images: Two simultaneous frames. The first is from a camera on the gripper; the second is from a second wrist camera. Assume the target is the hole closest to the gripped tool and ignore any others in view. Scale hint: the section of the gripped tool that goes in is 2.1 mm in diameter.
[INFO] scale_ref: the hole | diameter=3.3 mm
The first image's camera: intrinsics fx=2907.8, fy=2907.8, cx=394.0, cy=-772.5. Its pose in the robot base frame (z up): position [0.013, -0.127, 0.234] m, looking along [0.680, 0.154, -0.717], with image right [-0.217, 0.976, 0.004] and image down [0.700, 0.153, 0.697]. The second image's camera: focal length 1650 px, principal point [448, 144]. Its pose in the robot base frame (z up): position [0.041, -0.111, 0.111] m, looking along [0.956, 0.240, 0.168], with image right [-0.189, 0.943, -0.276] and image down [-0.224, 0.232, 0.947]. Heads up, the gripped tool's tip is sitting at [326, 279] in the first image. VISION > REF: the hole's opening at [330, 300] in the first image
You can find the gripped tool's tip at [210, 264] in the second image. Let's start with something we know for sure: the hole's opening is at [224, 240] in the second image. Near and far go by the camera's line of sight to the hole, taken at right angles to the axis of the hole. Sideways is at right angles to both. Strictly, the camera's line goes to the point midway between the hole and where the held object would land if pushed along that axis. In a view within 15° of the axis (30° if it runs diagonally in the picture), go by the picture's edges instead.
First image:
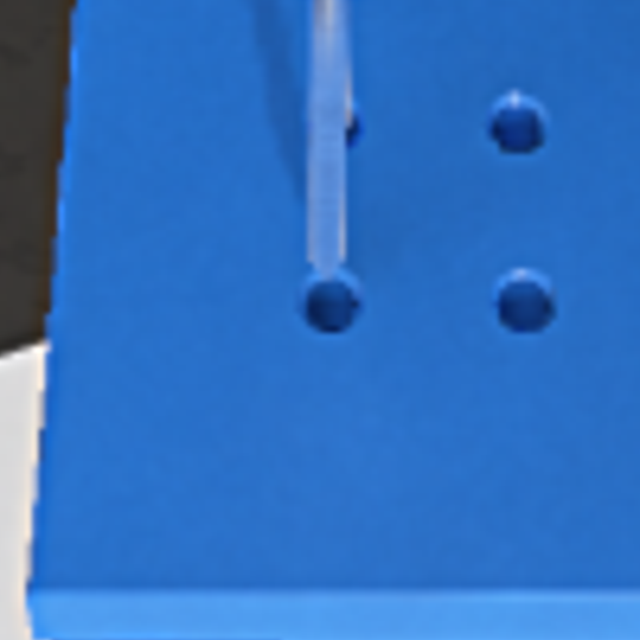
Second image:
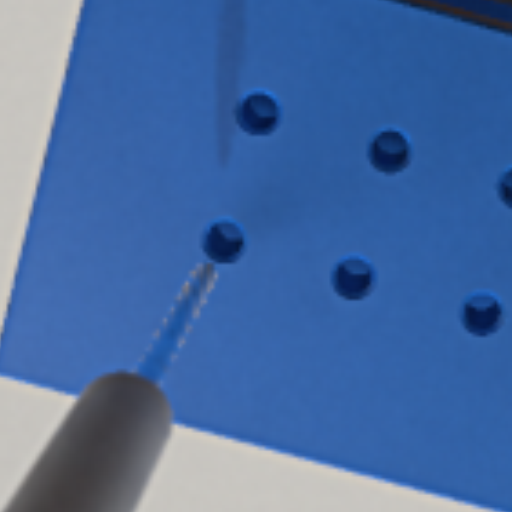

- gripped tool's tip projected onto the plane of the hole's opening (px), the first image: [326, 316]
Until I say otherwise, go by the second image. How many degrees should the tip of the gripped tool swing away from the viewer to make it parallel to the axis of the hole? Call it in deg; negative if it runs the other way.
0
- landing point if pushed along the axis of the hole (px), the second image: [218, 251]
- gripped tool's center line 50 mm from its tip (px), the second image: [87, 483]
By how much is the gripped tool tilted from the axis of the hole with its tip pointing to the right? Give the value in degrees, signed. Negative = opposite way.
0
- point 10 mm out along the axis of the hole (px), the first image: [331, 223]
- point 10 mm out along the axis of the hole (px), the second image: [208, 268]
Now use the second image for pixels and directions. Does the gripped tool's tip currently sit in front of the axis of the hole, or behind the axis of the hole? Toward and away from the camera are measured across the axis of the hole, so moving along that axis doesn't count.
behind
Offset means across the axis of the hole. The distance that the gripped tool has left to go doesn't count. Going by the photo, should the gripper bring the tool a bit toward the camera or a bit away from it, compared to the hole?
A bit toward the camera, 1.1 mm.
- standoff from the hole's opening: 5.1 mm
